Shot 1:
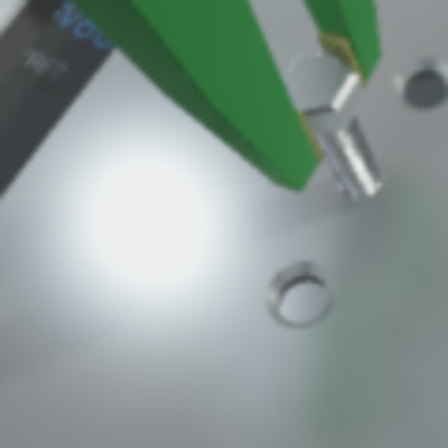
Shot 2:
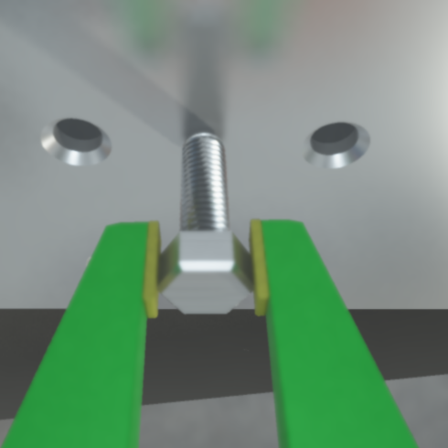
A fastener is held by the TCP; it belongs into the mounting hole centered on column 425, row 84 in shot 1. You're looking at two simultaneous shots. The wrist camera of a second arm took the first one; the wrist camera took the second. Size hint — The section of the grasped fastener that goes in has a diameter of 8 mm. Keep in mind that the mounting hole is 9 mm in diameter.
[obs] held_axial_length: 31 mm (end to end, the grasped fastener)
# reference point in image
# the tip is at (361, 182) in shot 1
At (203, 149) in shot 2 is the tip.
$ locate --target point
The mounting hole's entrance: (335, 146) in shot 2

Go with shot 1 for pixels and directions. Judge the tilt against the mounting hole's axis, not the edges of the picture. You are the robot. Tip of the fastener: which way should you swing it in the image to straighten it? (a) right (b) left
b
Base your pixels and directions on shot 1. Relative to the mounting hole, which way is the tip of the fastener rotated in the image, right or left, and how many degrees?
Right, 6 degrees
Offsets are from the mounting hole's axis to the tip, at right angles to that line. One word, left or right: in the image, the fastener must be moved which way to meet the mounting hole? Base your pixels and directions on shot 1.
right
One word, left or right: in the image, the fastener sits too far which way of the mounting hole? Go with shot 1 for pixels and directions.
left
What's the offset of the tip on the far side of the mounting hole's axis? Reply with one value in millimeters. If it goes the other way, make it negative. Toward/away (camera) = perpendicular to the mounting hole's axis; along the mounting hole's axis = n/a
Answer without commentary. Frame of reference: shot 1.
-19
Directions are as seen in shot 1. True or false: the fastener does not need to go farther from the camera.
False
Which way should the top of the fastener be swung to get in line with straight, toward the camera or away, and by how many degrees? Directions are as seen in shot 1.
Toward the camera, 5°
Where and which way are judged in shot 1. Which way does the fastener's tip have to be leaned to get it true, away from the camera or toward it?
Away
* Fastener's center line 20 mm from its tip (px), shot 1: (332, 120)
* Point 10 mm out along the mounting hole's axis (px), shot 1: (419, 55)
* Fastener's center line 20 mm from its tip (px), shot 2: (204, 233)
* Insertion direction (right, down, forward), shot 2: [-0.01, -0.85, 0.53]
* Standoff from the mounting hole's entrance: 1 mm
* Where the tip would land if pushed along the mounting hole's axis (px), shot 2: (203, 143)
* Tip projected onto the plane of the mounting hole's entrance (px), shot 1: (362, 186)
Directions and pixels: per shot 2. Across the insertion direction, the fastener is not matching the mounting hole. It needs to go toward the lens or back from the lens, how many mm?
Back from the lens, 5 mm.
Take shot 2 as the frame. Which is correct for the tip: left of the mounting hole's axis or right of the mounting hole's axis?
Left
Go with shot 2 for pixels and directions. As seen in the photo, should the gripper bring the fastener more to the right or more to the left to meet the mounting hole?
It should bring it more to the right.
